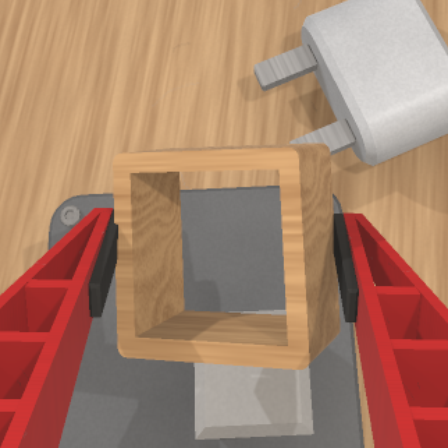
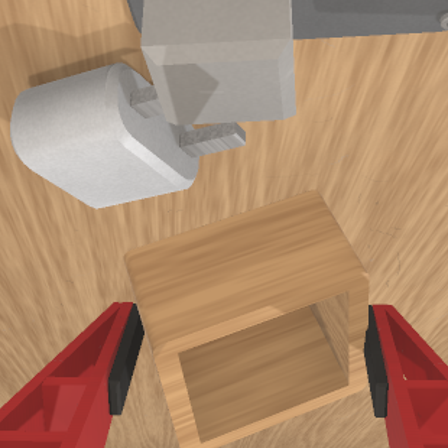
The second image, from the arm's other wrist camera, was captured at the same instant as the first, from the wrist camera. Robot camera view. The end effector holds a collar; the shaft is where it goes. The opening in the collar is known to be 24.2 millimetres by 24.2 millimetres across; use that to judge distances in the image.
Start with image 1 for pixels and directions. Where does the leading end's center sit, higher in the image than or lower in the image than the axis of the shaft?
Higher
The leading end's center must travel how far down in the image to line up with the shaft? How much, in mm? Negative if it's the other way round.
+20
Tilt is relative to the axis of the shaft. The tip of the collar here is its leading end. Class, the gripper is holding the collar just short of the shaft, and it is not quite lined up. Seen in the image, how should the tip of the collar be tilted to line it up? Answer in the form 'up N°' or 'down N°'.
down 17.9°
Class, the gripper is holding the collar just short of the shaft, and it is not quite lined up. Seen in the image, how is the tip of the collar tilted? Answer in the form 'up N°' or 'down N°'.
up 17.9°
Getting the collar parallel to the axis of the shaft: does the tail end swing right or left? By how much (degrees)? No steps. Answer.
20.0° right
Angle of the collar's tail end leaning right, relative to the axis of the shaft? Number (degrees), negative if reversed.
-20.0
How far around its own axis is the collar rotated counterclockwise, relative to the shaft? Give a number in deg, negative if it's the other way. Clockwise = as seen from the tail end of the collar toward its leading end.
-3.4
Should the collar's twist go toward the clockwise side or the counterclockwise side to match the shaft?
counterclockwise
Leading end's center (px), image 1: [247, 237]
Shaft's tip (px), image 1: [251, 371]
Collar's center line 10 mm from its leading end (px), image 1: [223, 247]
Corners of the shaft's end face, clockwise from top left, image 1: [203, 323], [295, 319], [302, 422], [205, 426]
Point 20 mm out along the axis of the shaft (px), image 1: [248, 368]
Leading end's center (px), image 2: [233, 281]
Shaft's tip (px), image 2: [223, 94]
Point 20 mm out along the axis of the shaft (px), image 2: [222, 217]
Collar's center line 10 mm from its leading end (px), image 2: [254, 332]
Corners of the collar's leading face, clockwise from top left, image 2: [120, 251], [319, 186], [323, 306], [155, 368]
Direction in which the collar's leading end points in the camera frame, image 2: [-0.36, -0.60, 0.71]
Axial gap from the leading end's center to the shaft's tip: 22 mm
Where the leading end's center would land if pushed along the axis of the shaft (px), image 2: [233, 155]
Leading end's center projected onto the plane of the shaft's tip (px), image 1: [250, 259]
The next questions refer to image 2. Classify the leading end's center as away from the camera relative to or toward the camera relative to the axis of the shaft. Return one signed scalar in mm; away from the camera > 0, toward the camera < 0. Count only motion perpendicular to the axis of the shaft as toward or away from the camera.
+20
